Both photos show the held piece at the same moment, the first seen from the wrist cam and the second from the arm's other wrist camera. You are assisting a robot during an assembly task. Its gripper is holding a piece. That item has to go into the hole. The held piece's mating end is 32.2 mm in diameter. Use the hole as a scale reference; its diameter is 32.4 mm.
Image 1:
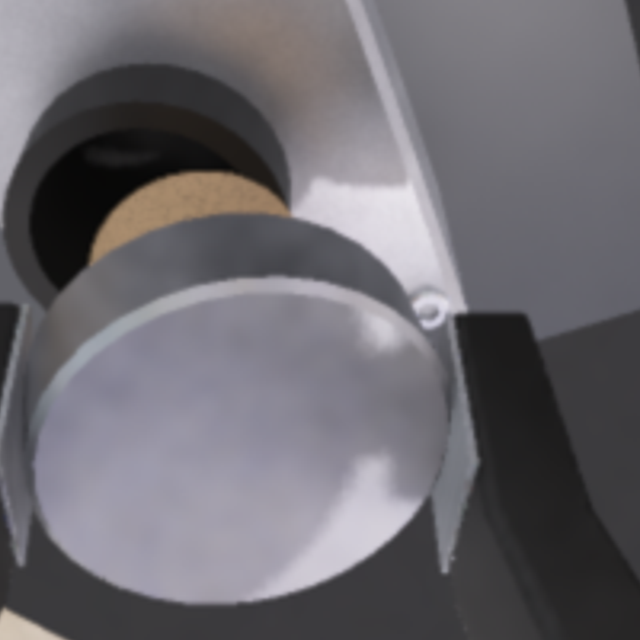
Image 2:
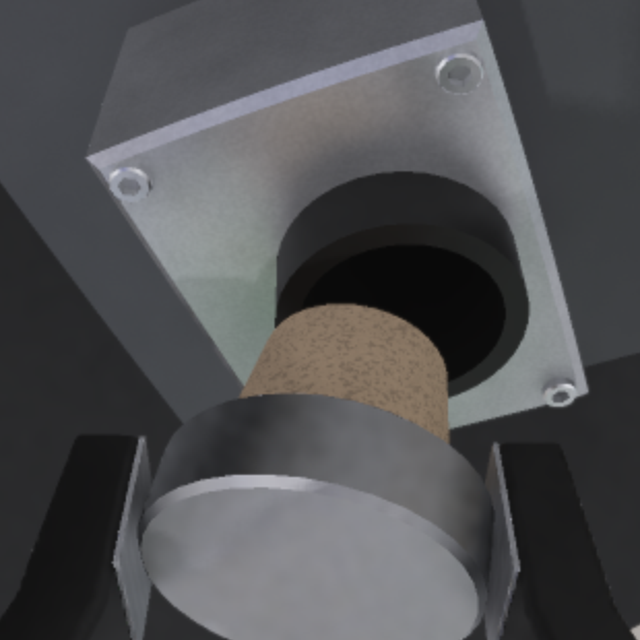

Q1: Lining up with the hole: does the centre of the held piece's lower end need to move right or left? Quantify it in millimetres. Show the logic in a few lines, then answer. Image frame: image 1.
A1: Leading end at (197, 267), hole at (145, 235)
Gap along the axis ≈ 9.4 mm
Pushed straight in, it lands at (202, 230)
Its miss has a component of 55.9 px right
Scale that way ≈ 7.34 px/mm
Offset = 55.9 / 7.34 = 7.6 mm
Final answer: 7.6 mm left

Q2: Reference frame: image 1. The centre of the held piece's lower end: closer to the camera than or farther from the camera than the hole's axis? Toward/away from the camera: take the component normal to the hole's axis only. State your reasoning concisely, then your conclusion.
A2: Image 1: leading end at (197, 267), hole at (145, 235)
Image 2: leading end at (354, 373), hole at (403, 323)
Let g be the gap along the axis, d the offset away from image 1's camera, and s the offset to the right in image 1
s ≈ 7.6 mm
In image 1 it looks 2.7 mm out along the axis: 0.53 g + 0.85 d - 0.04 s = 2.7
In image 2 it looks 6.6 mm out along the axis: 0.71 g - 0.68 d - 0.21 s = 6.6
Solving: g = 9.3 mm, d = -2.3 mm
Final answer: closer

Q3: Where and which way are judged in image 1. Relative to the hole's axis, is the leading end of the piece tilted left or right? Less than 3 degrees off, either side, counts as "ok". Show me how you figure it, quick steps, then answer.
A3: Leading end at (197, 267)
30 mm back along its center line: (234, 418)
If it were straight, that would be at (180, 418)
The difference has a component of 53.4 px right
At about 9.32 px/mm, that's 53.4 / 9.32 = 5.7 mm
Its tail end leans asin(5.7 / 30) = 11° that way, so its leading end points left
Final answer: left
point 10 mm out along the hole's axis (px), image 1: (136, 274)
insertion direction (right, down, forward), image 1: [0.03, -0.53, 0.85]
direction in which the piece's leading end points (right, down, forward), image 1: [-0.17, -0.53, 0.83]
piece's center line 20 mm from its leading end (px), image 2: (331, 479)
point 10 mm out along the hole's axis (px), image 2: (407, 371)
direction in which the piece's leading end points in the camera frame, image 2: [0.18, -0.73, 0.66]
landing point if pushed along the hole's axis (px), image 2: (352, 328)
